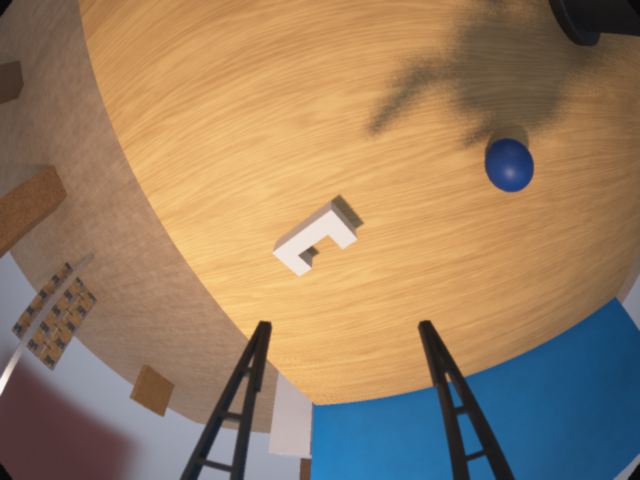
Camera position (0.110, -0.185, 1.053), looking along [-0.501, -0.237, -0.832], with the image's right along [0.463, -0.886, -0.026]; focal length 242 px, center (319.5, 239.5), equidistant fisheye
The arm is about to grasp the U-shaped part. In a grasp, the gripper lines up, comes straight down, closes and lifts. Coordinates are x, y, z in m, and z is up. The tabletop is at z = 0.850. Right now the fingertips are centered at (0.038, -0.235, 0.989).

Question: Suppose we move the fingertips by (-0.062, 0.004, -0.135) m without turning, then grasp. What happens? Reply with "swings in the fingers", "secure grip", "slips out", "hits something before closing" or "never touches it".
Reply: secure grip
